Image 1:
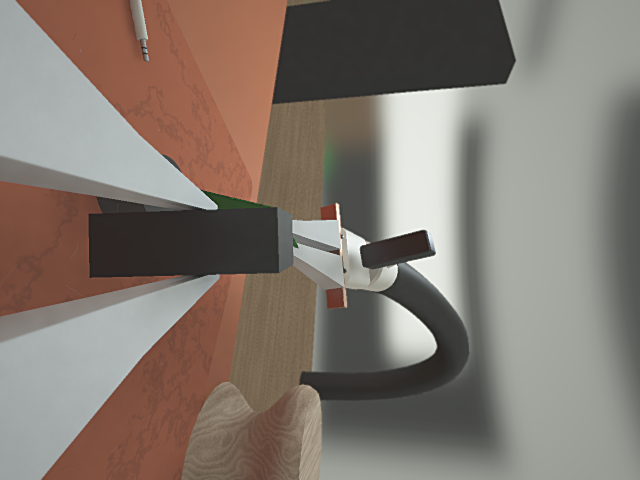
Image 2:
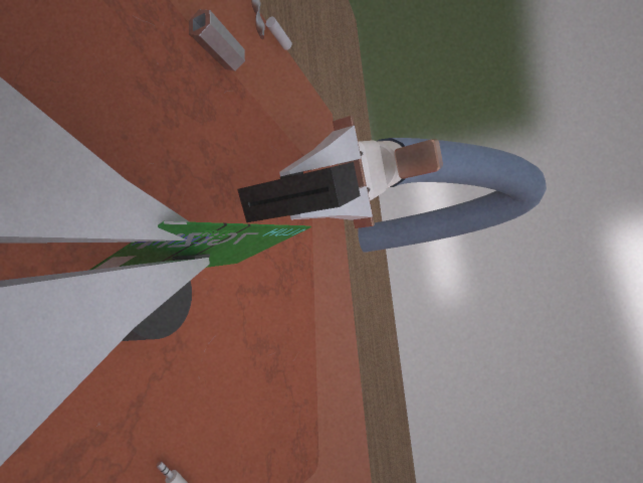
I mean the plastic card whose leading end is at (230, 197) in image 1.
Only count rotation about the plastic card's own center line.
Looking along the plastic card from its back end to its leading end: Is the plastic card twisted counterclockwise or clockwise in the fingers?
Counterclockwise
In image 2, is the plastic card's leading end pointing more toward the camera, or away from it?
Away
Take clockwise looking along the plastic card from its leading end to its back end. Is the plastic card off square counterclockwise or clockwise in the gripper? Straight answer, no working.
Clockwise
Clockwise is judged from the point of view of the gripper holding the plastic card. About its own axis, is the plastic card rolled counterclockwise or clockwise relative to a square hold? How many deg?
Counterclockwise, 19 deg
